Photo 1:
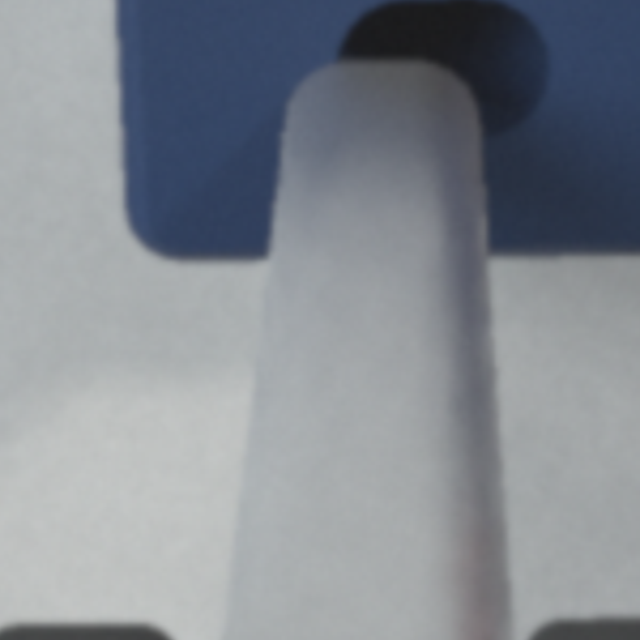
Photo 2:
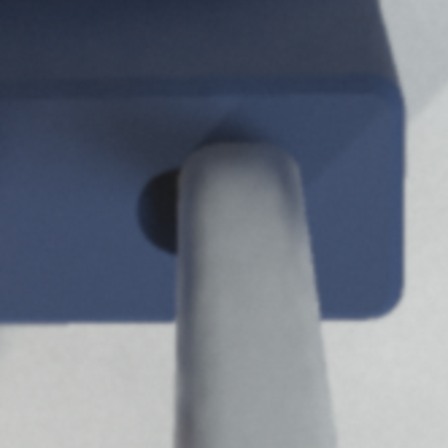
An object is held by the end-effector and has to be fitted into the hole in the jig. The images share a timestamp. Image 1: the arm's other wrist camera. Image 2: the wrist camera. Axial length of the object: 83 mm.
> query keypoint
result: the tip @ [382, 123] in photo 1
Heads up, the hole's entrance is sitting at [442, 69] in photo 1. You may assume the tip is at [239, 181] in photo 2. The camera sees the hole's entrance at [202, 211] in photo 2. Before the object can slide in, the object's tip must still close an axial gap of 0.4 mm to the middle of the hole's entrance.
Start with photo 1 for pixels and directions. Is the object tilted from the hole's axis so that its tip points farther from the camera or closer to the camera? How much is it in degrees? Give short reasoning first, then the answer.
Tip at [382, 123]
30 mm back along its center line: [374, 398]
If it were straight, that would be at [398, 423]
The difference has a component of 26.9 px closer to the camera
At about 21.75 px/mm, that's 26.9 / 21.75 = 1.2 mm
Its tail end leans asin(1.2 / 30) = 2° that way, so its tip points farther from the camera
Final answer: 2° farther
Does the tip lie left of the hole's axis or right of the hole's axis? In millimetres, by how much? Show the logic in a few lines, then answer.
Tip at [382, 123], hole at [442, 69]
Gap along the axis ≈ 0.4 mm
Pushed straight in, it lands at [382, 120]
Its miss has a component of 64.5 px left
Scale that way ≈ 19.34 px/mm
Offset = 64.5 / 19.34 = 3.3 mm
Final answer: 3.3 mm left
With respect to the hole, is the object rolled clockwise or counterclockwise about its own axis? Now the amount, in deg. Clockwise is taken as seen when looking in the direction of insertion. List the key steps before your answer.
Across its tip, its midline runs from [287, 124] to [477, 123]
Matched to the hole, that would run from [287, 124] to [477, 123]
So it's rolled about 0°
Final answer: 0°
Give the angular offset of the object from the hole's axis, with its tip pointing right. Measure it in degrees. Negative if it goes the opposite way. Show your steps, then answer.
Tip at [382, 123]
30 mm back along its center line: [374, 398]
If it were straight, that would be at [398, 423]
The difference has a component of 21.6 px left
At about 24.61 px/mm, that's 21.6 / 24.61 = 0.9 mm
Its tail end leans asin(0.9 / 30) = 2° that way, so its tip points right
Final answer: 2
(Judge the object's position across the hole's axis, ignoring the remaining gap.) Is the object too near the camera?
No
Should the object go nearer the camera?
Yes
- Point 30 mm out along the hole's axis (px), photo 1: [475, 356]
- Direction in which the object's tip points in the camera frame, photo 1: [0.05, -0.28, 0.96]
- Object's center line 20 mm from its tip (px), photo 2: [246, 303]
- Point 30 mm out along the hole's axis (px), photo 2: [189, 401]
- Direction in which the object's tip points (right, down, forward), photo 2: [-0.01, -0.33, 0.94]
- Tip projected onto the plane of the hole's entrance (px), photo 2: [239, 179]
